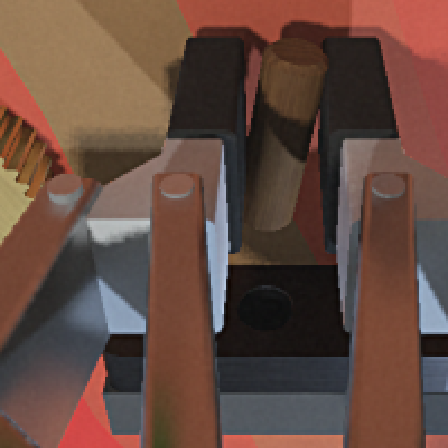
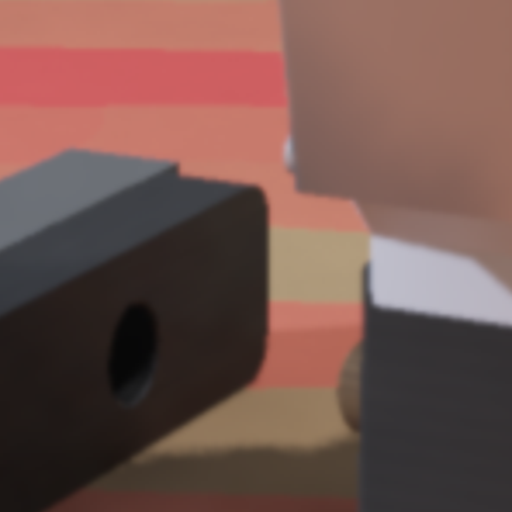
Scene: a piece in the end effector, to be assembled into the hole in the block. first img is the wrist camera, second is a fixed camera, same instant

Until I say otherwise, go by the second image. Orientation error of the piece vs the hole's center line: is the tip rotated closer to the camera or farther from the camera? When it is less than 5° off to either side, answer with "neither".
farther

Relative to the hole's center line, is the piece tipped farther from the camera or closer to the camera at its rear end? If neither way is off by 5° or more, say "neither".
closer

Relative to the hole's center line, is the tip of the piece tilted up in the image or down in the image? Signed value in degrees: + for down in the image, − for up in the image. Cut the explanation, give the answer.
-3

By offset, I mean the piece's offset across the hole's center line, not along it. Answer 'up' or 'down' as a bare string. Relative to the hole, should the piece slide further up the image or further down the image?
down

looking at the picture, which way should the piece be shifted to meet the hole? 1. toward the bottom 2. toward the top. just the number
1
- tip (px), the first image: [263, 214]
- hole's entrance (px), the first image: [265, 307]
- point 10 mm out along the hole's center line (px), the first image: [264, 276]
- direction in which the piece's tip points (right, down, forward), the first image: [-0.17, 0.80, 0.58]
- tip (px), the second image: [358, 380]
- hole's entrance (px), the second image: [134, 353]
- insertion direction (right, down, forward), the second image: [-0.88, -0.19, 0.44]
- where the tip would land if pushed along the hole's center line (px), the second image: [134, 344]
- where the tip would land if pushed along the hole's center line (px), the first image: [265, 311]

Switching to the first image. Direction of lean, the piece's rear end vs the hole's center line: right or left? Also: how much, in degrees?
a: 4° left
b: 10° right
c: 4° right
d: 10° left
b

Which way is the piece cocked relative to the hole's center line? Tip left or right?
left
